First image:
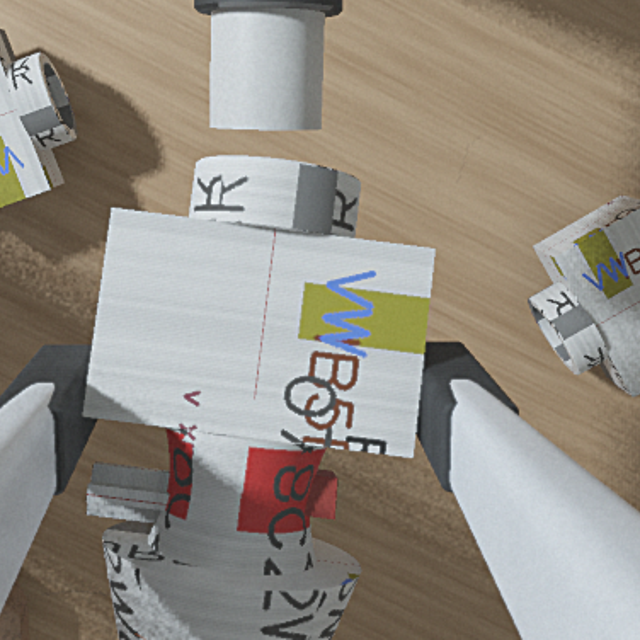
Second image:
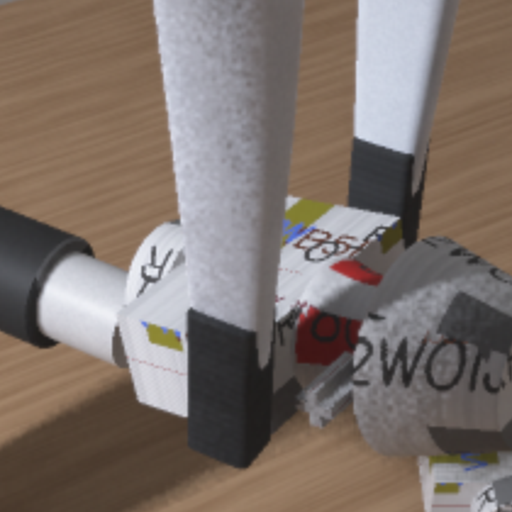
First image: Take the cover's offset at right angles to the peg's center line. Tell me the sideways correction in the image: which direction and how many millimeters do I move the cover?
Left, 2.2 mm

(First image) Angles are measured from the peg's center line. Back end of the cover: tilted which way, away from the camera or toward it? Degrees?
Toward the camera, 14°

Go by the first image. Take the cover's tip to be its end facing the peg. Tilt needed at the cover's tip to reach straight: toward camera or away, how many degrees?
Toward, 14°

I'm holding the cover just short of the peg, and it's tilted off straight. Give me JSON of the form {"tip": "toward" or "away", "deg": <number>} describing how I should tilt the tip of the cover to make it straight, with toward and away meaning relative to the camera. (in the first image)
{"tip": "toward", "deg": 14}

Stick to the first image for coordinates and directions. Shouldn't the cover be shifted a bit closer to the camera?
No

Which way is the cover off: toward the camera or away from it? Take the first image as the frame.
Toward the camera, 11.5 mm.

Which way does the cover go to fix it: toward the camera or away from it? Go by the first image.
Away from the camera, 11.5 mm.

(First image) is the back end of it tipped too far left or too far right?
left

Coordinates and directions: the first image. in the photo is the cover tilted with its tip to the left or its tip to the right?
right
